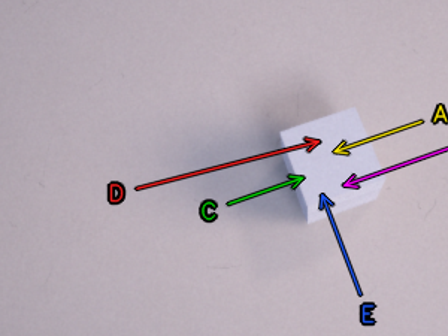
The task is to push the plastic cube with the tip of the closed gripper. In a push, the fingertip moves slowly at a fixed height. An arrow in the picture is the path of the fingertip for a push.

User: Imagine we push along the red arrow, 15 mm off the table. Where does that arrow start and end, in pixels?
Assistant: From [136, 188] to [318, 141]

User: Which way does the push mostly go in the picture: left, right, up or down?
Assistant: right

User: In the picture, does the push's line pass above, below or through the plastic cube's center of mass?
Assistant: Above it

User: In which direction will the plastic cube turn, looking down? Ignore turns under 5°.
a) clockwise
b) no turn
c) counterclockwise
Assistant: a
